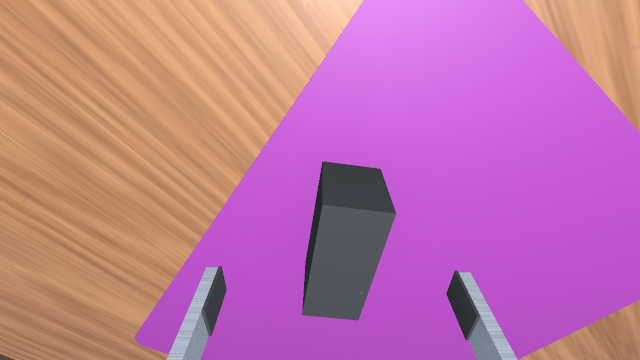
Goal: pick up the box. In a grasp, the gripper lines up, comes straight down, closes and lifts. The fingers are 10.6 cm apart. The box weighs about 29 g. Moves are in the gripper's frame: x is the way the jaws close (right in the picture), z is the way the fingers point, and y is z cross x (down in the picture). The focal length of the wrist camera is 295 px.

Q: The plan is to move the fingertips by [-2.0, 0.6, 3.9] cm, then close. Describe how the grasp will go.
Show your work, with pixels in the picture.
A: Open fingertips: [211, 231] and [390, 235]
Their height above the table: 1.6 cm
Way in: clear.
The fingers overlap it by 2.6 cm from their tips.
Width at the pads: 3.3 cm
Once gripped, the pads press on it head-on.
Weight: about 29 g
Center of mass: [340, 242], 0.2 cm horizontally from the middle of where it's gripped
The pads can hold that.
Answer: It's held firmly, and lifts cleanly.

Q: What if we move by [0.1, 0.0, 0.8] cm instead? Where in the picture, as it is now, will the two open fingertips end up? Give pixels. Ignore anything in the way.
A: [230, 265] and [445, 269]

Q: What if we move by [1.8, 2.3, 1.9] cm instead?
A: [271, 280] and [458, 283]
